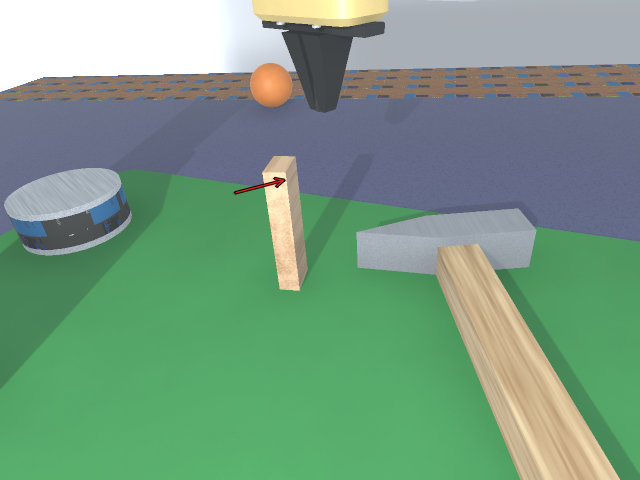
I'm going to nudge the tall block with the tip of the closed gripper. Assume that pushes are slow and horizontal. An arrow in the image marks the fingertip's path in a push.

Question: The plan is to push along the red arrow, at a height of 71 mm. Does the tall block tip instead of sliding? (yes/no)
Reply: yes
